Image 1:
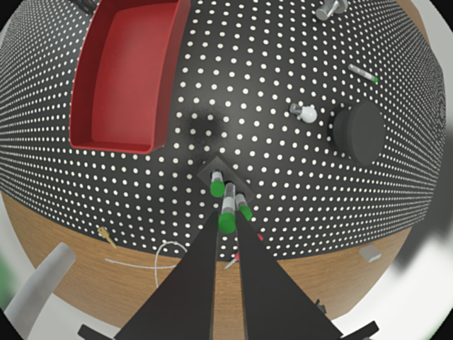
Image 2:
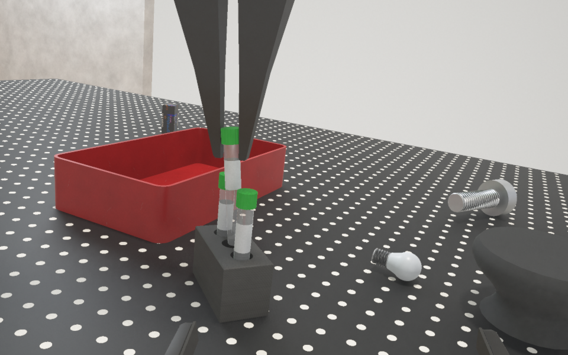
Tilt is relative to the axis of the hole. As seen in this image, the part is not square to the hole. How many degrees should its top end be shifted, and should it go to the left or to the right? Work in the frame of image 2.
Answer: 7 degrees, to the right
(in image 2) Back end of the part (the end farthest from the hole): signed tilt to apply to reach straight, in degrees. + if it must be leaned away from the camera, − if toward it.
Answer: -3°
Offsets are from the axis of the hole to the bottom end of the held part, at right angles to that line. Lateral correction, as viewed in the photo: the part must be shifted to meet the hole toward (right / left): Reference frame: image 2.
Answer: Left
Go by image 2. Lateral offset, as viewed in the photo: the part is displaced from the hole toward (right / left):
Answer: Right
